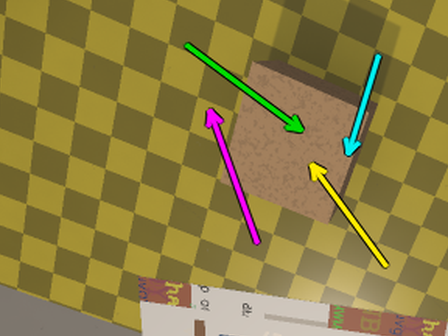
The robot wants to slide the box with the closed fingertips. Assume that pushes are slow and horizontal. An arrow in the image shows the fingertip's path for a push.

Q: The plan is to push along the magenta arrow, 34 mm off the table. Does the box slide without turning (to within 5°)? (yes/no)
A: no
